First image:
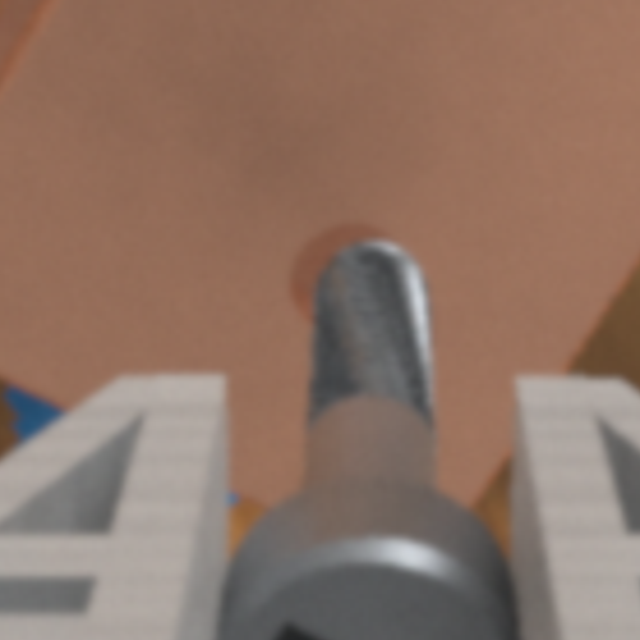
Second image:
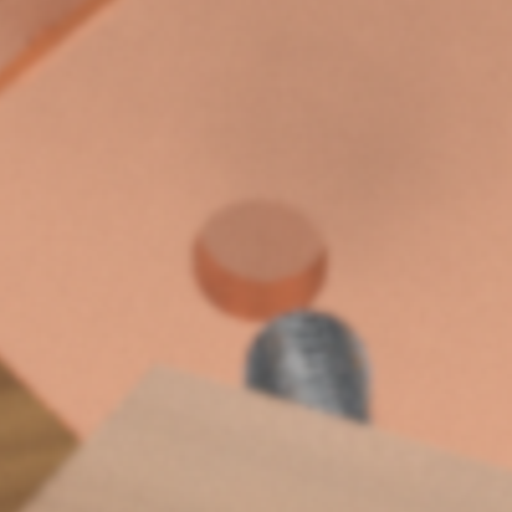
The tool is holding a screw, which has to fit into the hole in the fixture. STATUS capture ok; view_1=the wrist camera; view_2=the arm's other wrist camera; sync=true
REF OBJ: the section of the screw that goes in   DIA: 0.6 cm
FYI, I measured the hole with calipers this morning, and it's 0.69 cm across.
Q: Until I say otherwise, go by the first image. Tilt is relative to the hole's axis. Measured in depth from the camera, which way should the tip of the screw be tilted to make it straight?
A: Toward the camera
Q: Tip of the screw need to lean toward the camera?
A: Yes
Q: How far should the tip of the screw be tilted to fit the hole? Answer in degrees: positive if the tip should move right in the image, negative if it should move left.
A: -6°
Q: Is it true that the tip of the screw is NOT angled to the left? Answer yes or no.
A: yes
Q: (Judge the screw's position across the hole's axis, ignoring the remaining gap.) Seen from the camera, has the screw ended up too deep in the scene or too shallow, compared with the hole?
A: Too shallow
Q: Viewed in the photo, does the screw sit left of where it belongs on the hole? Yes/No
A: No
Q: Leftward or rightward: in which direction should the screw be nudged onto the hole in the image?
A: Leftward
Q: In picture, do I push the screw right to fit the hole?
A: No
